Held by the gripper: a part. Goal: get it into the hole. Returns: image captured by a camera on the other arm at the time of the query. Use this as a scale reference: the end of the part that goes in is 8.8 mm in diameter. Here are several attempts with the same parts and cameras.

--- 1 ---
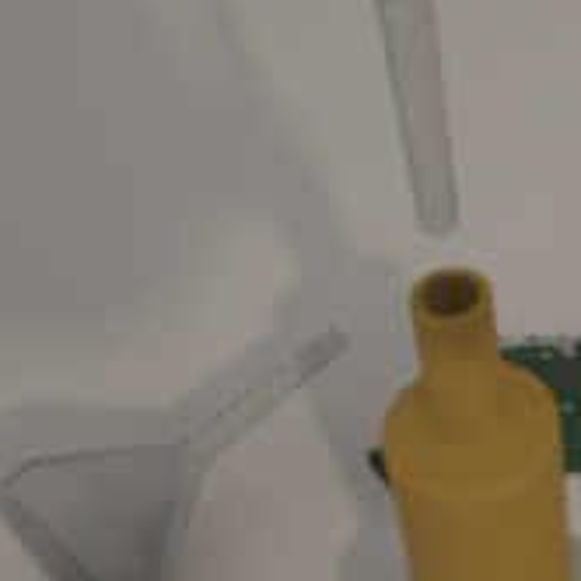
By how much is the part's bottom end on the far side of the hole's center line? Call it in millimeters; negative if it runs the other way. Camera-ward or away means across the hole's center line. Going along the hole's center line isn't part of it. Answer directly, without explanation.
0.0
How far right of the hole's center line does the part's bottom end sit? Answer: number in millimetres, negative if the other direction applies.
0.0
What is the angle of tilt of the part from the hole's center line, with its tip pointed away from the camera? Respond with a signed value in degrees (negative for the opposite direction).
0.0
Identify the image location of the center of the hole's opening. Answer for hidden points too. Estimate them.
(450, 295)
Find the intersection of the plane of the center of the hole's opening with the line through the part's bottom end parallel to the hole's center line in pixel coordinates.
(450, 295)

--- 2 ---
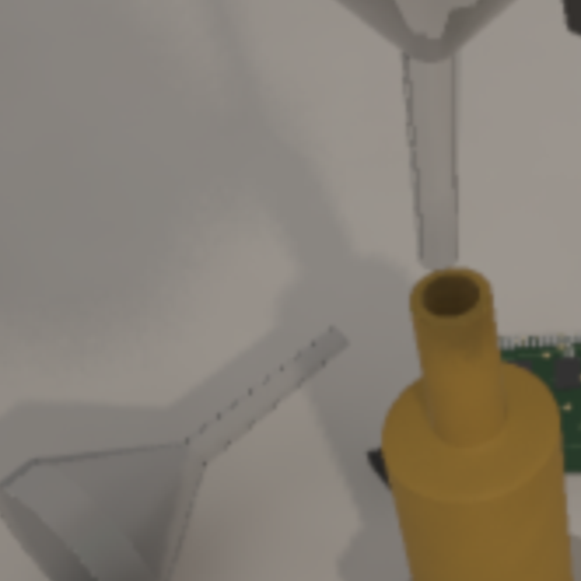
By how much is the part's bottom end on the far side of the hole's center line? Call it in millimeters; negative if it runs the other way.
-0.8
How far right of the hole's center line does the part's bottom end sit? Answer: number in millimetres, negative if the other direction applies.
-1.1
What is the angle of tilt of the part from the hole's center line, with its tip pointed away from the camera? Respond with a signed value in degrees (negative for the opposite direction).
4.7
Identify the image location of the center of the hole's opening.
(450, 295)
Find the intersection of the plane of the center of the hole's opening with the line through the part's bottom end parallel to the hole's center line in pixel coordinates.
(445, 299)

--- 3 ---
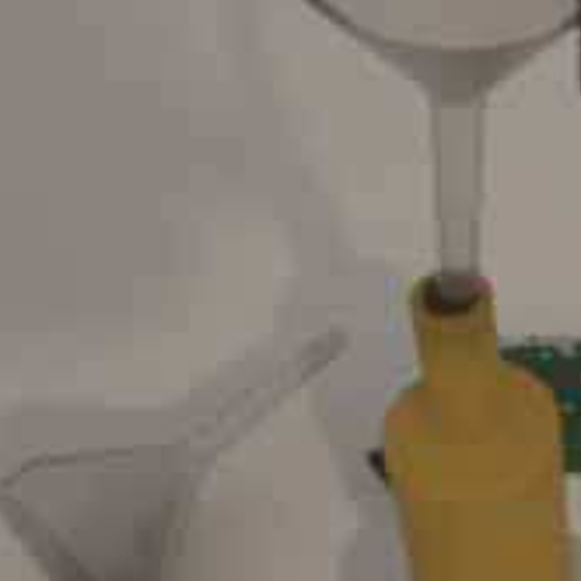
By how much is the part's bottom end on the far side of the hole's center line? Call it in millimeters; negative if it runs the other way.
0.6
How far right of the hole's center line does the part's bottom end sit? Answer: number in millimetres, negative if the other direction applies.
1.6
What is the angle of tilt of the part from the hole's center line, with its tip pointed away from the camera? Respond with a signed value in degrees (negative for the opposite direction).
4.9
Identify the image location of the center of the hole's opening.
(450, 295)
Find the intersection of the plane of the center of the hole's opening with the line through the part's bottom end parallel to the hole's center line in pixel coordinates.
(459, 291)

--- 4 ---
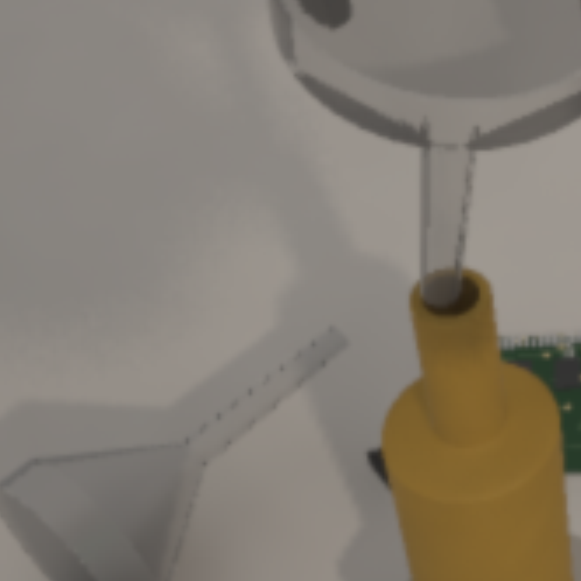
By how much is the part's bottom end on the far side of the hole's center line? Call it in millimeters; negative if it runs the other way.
1.0
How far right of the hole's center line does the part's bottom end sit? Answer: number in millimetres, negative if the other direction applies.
-1.7
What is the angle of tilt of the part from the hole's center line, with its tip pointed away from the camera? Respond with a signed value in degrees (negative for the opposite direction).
14.5
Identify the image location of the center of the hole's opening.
(450, 295)
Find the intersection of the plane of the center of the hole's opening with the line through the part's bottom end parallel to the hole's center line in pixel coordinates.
(440, 293)

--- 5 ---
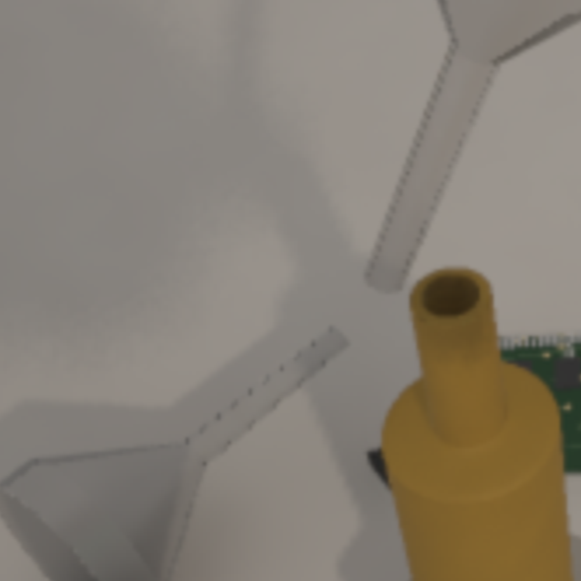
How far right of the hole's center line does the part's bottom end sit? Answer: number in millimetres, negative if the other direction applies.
-11.1
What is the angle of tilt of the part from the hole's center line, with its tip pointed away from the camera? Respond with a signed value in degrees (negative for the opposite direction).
-5.1
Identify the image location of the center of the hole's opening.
(450, 295)
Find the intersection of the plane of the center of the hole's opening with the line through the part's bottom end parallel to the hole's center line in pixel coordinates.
(387, 298)

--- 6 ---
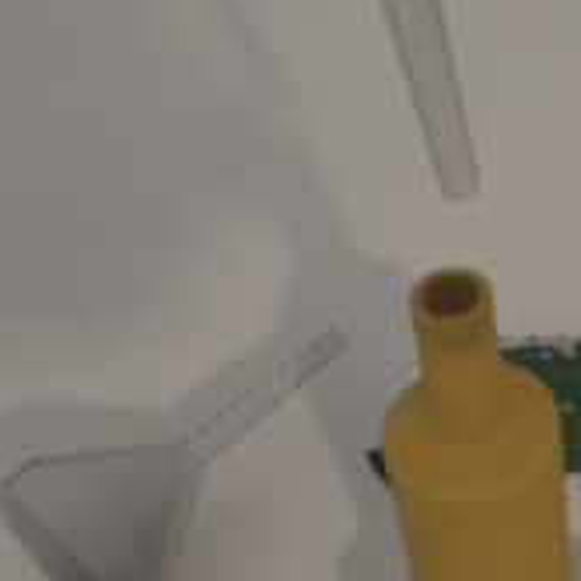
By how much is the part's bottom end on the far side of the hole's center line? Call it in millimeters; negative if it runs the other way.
7.2
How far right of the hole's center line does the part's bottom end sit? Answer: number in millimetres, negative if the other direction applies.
4.6
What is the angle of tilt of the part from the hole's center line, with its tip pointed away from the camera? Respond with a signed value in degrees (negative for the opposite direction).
4.7
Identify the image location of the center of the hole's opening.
(450, 295)
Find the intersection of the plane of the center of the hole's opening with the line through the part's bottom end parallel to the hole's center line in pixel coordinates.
(471, 263)

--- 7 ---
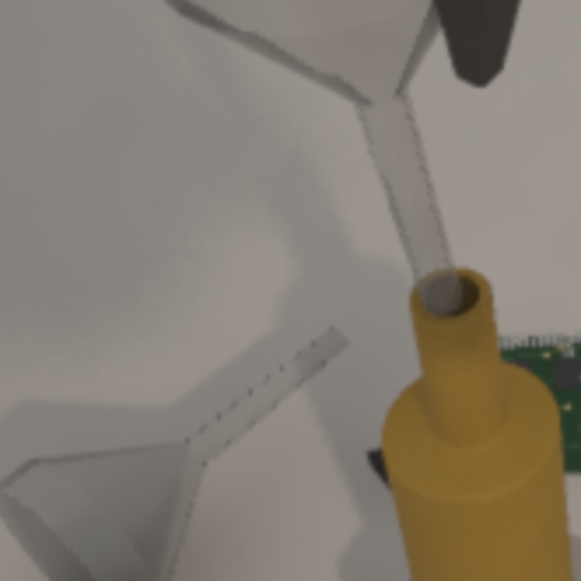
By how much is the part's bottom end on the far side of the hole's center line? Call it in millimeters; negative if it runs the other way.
-1.3
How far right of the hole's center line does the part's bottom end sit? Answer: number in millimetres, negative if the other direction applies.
-1.5
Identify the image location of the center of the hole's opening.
(450, 295)
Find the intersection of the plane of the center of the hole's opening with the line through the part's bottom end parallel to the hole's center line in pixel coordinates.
(443, 302)
